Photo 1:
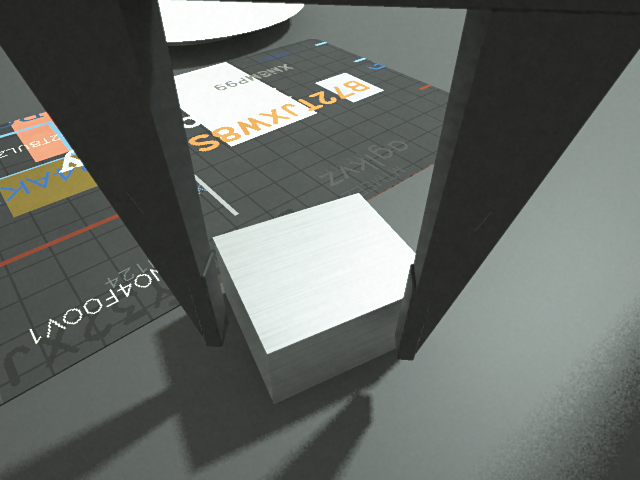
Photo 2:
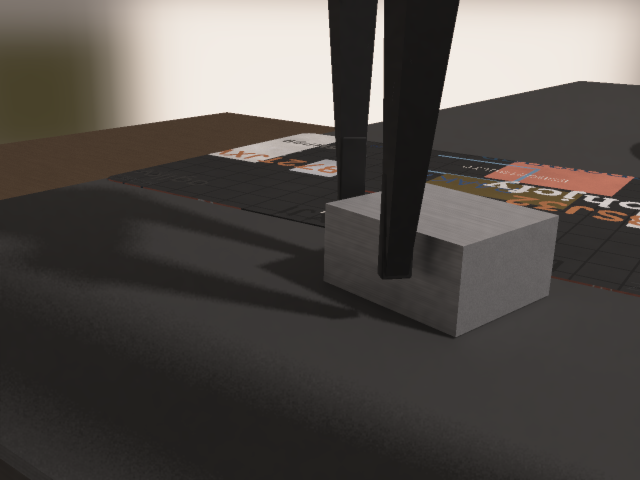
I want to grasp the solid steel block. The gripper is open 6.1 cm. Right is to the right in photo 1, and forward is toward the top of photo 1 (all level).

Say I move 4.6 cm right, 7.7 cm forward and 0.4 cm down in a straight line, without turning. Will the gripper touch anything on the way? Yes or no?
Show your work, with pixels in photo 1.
Path of the gripper's tip: [310, 340] to [404, 212]
Height above the table: 1.9 cm to 1.5 cm
After 0.7 cm, a finger hits the solid steel block at [235, 284].
Answer: Yes
